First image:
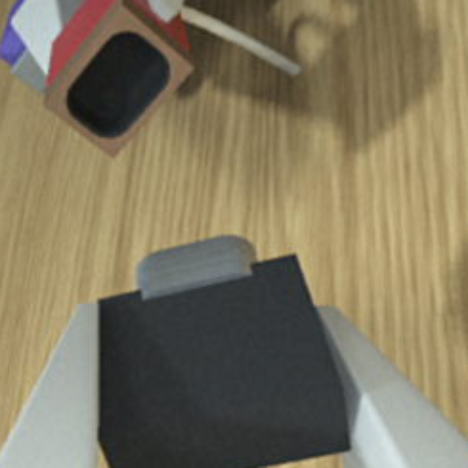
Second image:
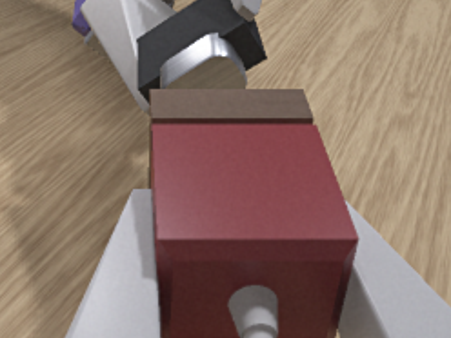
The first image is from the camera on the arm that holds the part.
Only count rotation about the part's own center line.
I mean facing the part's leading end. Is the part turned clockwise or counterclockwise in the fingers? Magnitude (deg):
clockwise, 17 degrees
